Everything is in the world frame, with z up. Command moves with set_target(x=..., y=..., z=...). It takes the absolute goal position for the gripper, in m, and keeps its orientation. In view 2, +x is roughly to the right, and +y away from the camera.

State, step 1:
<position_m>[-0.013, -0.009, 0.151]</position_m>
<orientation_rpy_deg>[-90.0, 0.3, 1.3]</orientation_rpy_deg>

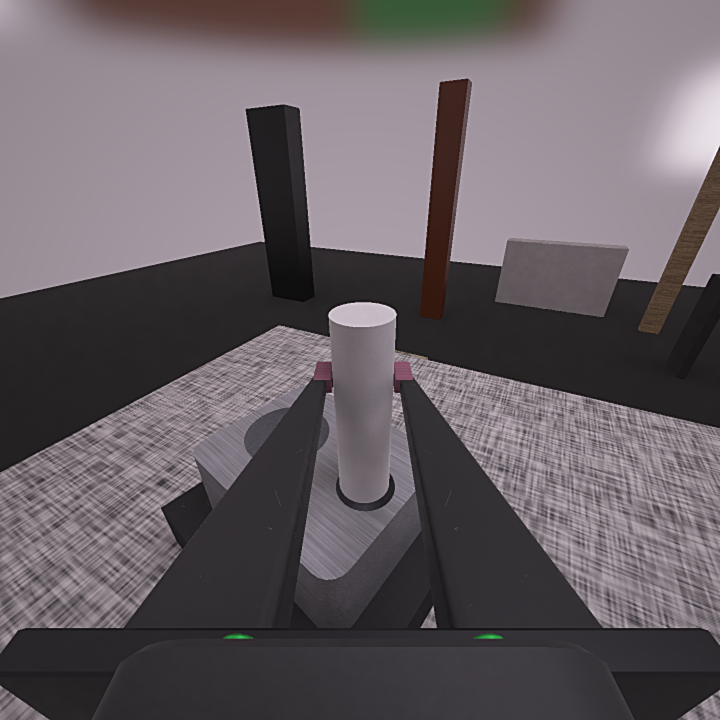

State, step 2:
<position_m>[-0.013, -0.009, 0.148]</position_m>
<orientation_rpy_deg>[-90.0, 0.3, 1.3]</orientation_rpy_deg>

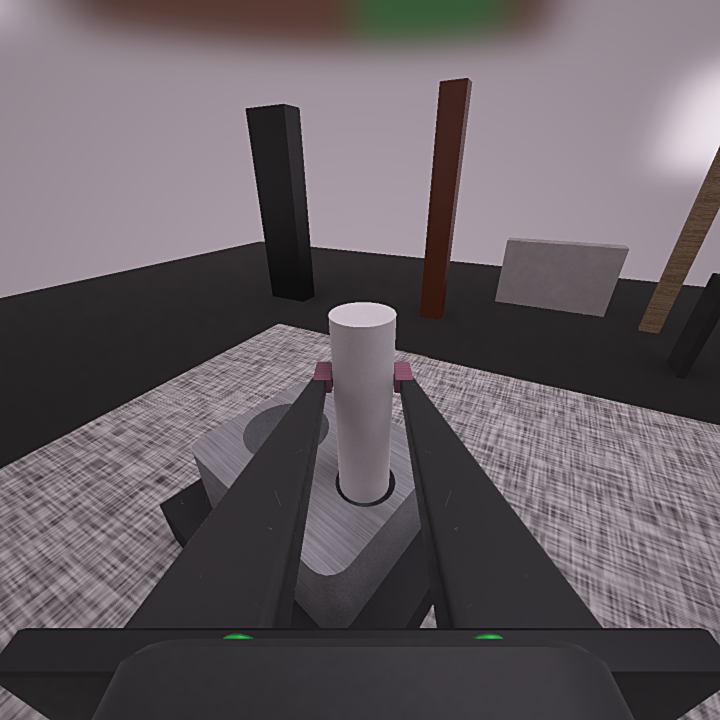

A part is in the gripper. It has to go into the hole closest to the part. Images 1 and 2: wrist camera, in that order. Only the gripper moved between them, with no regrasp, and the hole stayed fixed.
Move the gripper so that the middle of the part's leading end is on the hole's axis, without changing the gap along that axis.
set_target(x=-0.012, y=-0.008, z=0.148)
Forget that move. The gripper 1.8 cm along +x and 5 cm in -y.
set_target(x=0.005, y=-0.059, z=0.148)
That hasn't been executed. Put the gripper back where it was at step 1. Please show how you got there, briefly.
Now at [-0.013, -0.009, 0.148]
Move by [0.000, 0.000, 0.003]
x: -0.013 + 0.000 = -0.013
y: -0.009 + 0.000 = -0.009
z: 0.148 + 0.003 = 0.151
Final answer: set_target(x=-0.013, y=-0.009, z=0.151)
